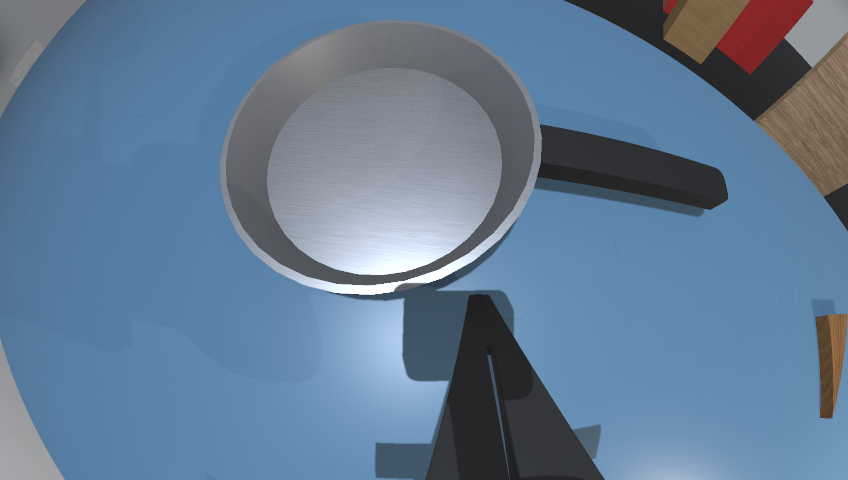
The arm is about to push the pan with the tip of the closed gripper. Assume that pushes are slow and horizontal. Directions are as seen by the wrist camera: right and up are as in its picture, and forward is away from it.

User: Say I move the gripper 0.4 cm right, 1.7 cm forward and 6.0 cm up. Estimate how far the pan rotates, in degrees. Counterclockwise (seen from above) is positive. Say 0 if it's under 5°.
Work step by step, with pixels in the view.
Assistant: The push goes from (478, 298) to (480, 173).
In the view, it goes mostly up.
The center of mass is at (396, 147).
The push's line passes right of the center of mass.
Pushing up, right of the center of mass, turns it counterclockwise.
Answer: 19
